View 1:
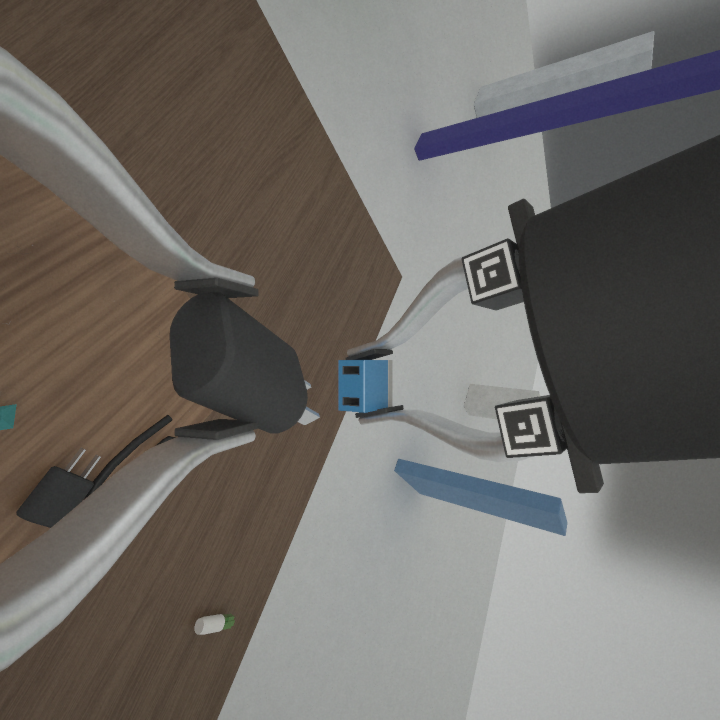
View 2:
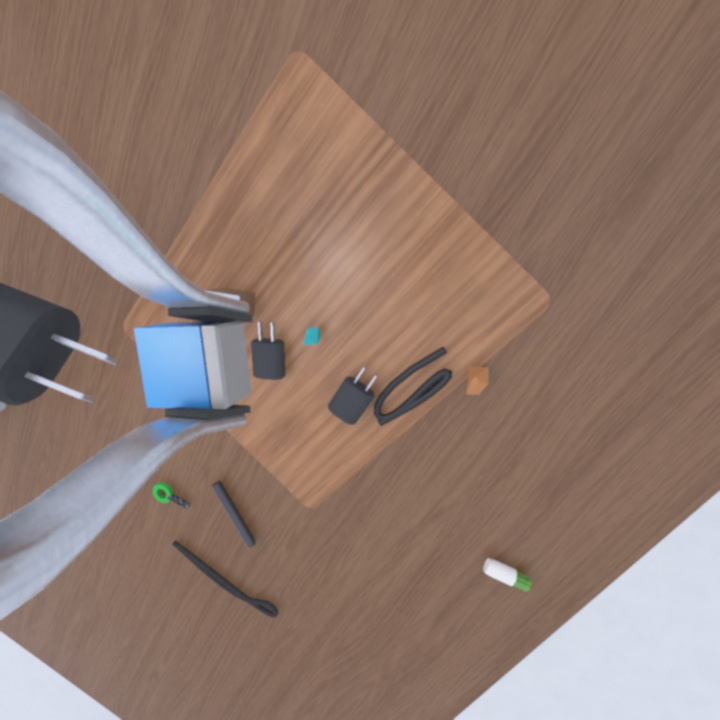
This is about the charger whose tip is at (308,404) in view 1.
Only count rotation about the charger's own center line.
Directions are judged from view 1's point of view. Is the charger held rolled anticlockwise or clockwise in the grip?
anticlockwise
